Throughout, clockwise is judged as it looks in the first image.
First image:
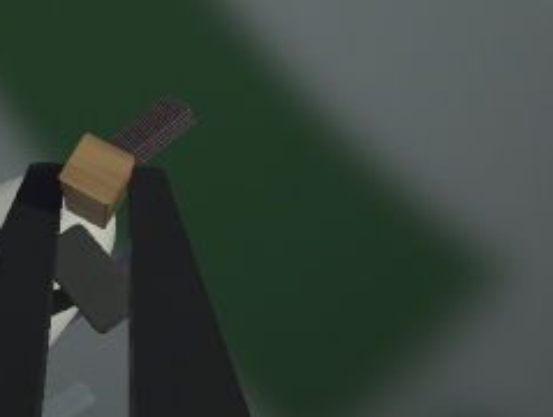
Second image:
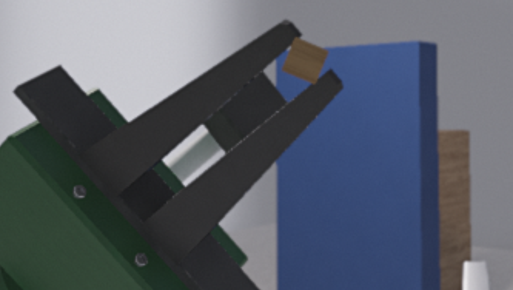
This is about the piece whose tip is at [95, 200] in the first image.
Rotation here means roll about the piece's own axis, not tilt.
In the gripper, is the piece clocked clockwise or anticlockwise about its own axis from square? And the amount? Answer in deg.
27° clockwise
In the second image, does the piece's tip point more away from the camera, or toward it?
Toward
